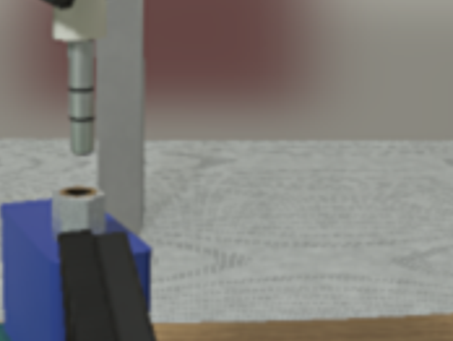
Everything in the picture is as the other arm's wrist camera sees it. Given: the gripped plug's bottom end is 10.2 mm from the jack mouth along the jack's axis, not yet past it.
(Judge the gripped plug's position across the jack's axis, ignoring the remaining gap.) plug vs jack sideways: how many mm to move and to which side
1 mm, left

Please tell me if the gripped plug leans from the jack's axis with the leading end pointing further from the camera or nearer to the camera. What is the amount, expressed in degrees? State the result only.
0°

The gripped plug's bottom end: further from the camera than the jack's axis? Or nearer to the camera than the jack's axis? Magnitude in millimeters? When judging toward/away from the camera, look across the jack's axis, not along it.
Hard to tell from this view: probably between 7 mm nearer and 4 mm further. A closer look or another angle would help.

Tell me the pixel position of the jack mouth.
(78, 191)

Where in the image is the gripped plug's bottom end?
(82, 153)

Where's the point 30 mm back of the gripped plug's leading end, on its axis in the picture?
(80, 37)

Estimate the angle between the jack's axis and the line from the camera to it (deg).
74°

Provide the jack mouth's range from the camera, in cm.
24.1 cm

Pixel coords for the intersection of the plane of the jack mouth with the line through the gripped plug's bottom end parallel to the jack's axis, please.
(83, 192)

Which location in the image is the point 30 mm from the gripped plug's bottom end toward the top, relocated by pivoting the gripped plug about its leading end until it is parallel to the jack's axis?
(80, 37)

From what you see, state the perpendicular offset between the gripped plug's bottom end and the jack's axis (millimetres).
1 mm
